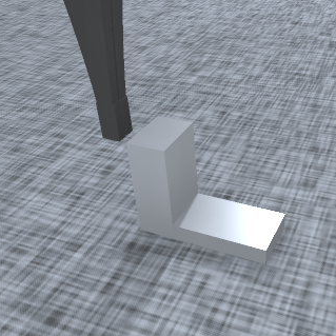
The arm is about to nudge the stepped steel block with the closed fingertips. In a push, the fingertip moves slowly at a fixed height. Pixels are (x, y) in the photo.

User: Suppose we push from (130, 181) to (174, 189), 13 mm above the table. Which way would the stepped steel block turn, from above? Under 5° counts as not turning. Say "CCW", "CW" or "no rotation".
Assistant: CW
